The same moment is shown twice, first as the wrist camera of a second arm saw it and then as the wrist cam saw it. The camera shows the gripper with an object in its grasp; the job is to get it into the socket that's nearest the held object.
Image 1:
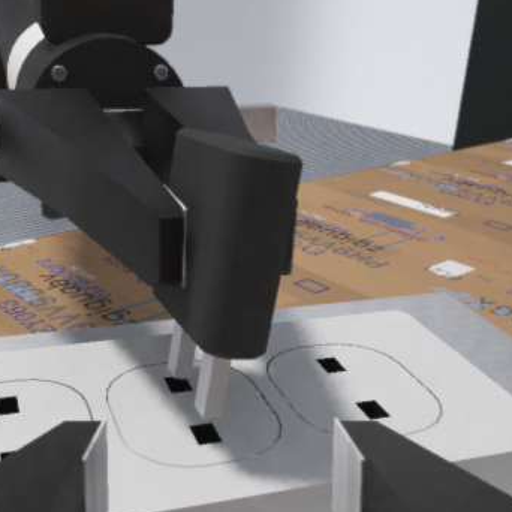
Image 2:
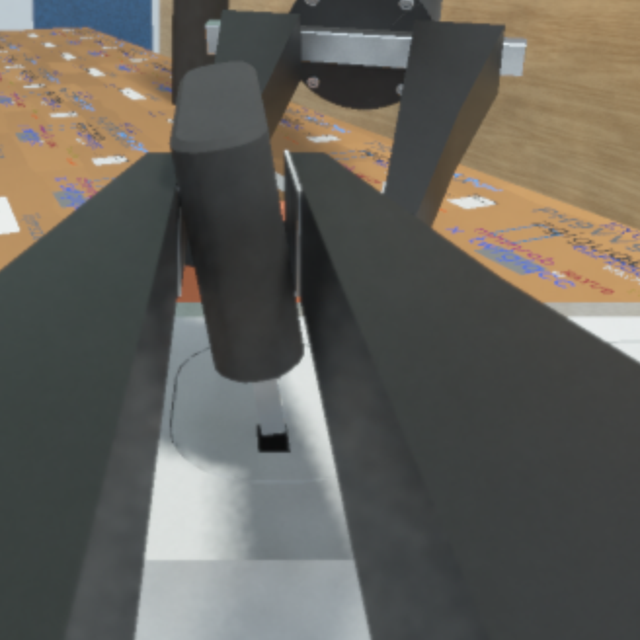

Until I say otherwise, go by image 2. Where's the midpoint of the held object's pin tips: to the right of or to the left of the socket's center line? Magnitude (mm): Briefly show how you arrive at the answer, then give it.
Lower end at (268, 381), socket at (268, 400)
Gap along the axis ≈ 3.8 mm
Pushed straight in, it lands at (268, 400)
Its miss has a component of 0.3 px to the left
Scale that way ≈ 5.4 px/mm
Offset = 0.3 / 5.4 = 0.1 mm
Final answer: Left, 0.1 mm
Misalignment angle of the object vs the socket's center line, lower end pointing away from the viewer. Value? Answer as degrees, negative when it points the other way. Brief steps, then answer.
If it were straight, the object would be seen about 60° from end-on
It's seen about 53° from end-on
Its tail end leans 60 - 53 = 7° toward the viewer, so its lower end points away from the viewer
Final answer: 7
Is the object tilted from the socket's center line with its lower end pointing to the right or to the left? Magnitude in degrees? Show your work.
Lower end at (268, 381)
50 mm back along its center line: (222, 128)
If it were straight, that would be at (271, 115)
The difference has a component of 47.2 px to the left
At about 5.78 px/mm, that's 47.2 / 5.78 = 8.2 mm
Its tail end leans asin(8.2 / 50) = 9° that way, so its lower end points to the right
Final answer: Right, 9°
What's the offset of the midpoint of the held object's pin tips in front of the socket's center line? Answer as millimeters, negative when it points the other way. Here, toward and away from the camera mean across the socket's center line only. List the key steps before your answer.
Image 2: lower end at (268, 381), socket at (268, 400)
Image 1: lower end at (192, 393), socket at (191, 407)
Let g be the gap along the axis, d the offset away from image 2's camera, and s the offset to the right in image 2
s ≈ -0.1 mm
In image 2 it looks 3.3 mm out along the axis: 0.85 g + 0.52 d = 3.3
In image 1 it looks 3.2 mm out along the axis: 0.85 g - 0.51 d - 0.12 s = 3.2
Solving: g = 3.8 mm, d = 0.1 mm
Final answer: -0.1
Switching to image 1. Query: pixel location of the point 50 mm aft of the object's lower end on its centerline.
(230, 169)
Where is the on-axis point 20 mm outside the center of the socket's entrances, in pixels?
(193, 328)
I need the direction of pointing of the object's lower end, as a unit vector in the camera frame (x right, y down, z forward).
[-0.16, 0.95, 0.28]
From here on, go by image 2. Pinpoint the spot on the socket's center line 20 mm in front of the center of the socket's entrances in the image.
(269, 298)
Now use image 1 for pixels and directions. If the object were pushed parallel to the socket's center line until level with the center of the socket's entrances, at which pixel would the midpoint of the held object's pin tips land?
(191, 408)
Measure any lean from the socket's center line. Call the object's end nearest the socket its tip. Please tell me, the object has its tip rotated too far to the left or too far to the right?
Too far to the left.
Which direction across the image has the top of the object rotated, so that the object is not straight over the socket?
Right
